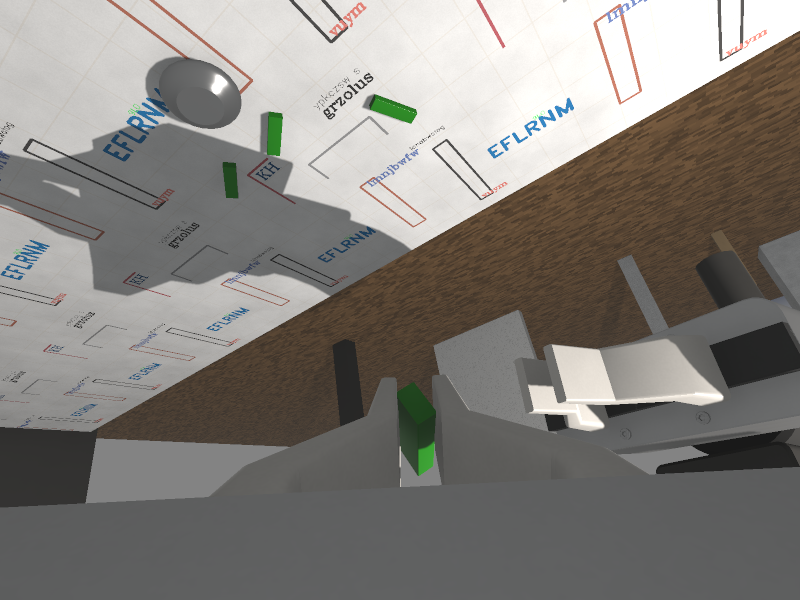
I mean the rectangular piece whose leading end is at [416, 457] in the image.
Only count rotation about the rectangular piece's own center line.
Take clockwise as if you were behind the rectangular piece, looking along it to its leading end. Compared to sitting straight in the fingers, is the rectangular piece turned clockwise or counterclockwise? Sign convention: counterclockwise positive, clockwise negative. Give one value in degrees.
30.9
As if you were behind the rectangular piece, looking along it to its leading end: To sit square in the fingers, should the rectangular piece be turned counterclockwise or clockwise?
Clockwise
